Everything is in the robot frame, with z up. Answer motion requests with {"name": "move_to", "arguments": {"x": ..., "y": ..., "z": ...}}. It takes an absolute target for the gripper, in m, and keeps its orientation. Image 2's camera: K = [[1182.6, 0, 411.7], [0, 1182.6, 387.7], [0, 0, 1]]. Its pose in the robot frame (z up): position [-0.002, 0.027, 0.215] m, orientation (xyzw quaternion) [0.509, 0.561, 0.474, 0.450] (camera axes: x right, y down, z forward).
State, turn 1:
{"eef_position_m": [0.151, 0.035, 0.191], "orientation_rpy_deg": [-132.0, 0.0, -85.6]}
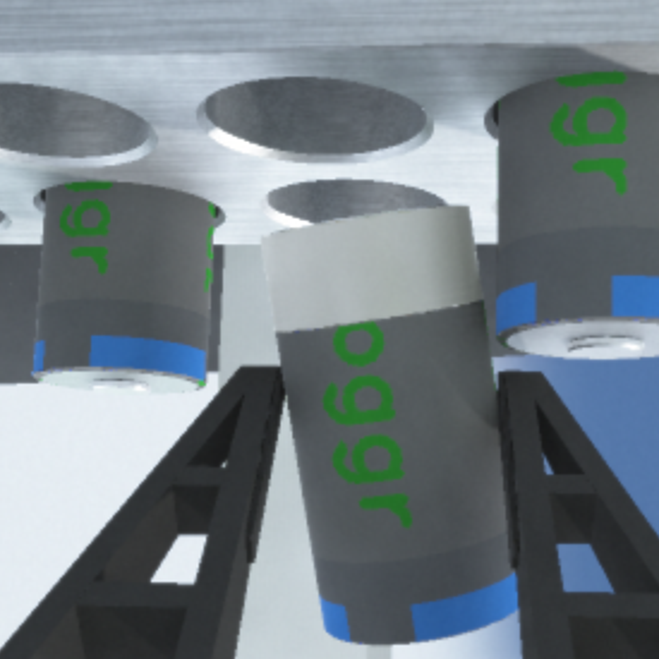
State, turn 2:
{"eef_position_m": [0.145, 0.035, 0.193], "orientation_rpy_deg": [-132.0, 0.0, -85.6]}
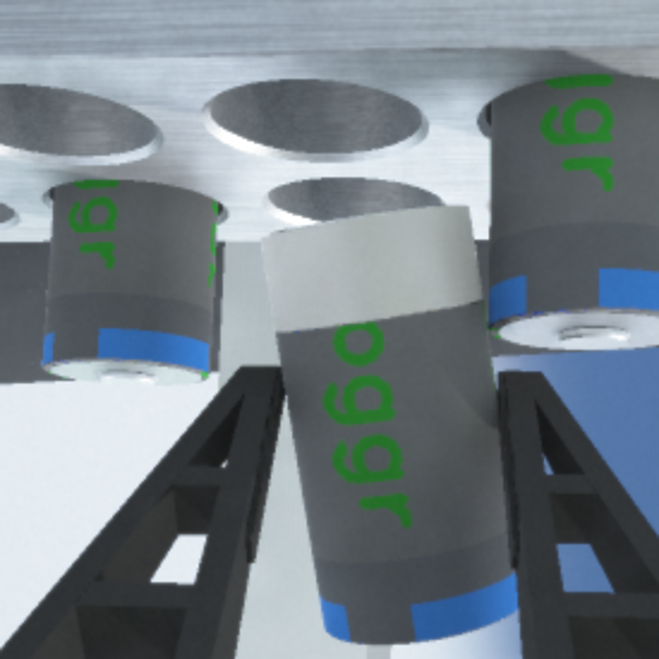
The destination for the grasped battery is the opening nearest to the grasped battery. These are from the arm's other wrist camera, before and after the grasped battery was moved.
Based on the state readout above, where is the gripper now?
[0.145, 0.035, 0.193]

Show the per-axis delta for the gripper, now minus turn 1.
[-0.006, 0.000, 0.002]

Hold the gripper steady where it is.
{"name": "move_to", "arguments": {"x": 0.145, "y": 0.035, "z": 0.193}}
